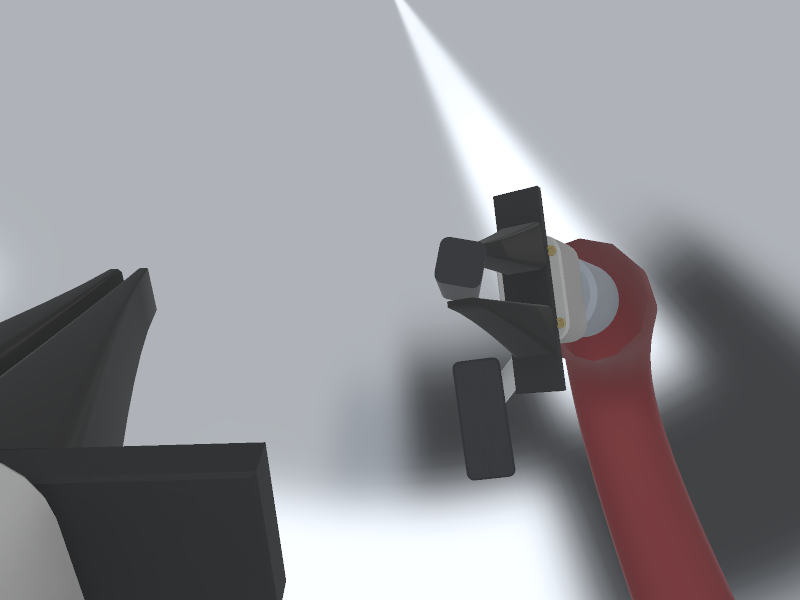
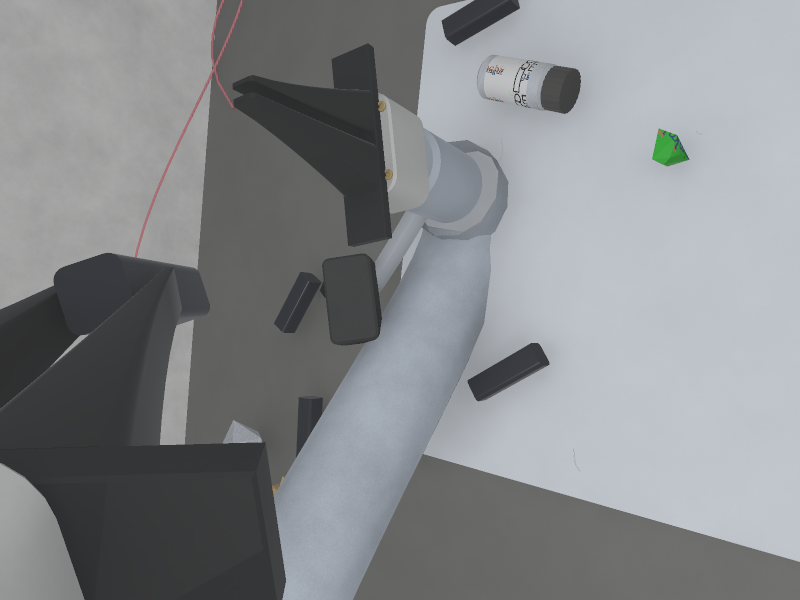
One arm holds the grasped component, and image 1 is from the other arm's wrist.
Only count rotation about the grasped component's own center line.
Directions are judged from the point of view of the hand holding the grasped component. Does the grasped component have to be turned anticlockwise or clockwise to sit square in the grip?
Clockwise
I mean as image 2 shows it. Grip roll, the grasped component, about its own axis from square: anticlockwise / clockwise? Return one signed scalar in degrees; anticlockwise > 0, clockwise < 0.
17
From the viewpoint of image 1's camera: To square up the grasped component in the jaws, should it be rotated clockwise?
No
